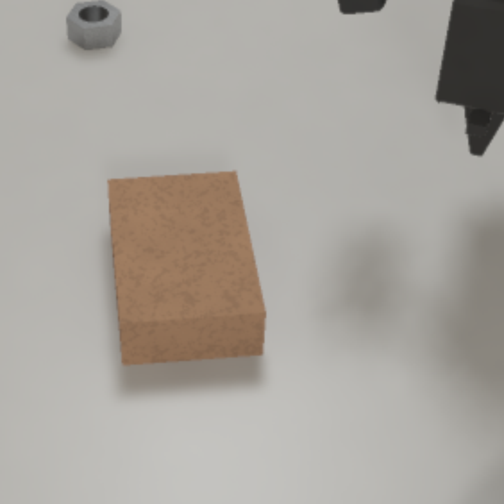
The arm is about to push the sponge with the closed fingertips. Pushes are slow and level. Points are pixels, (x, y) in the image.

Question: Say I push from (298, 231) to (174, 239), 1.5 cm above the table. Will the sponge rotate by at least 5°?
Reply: Yes
